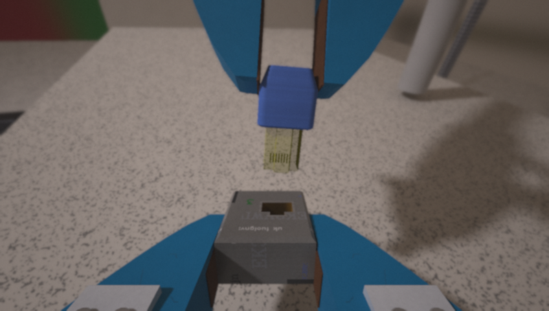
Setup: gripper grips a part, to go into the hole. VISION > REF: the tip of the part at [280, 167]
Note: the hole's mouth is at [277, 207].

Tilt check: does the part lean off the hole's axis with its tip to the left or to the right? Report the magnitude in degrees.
4 deg left
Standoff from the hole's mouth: 18.6 mm
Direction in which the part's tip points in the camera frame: [-0.07, 0.95, 0.31]

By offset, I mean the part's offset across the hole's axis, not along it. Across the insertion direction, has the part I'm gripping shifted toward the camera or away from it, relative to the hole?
It has shifted toward the camera.

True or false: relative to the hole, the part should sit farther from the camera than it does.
True
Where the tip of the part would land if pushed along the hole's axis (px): [279, 213]
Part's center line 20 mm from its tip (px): [285, 109]

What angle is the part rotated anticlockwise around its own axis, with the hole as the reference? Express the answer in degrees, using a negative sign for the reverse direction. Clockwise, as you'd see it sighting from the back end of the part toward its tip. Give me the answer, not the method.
+2

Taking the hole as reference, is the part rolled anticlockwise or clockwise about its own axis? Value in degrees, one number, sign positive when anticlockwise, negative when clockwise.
+2
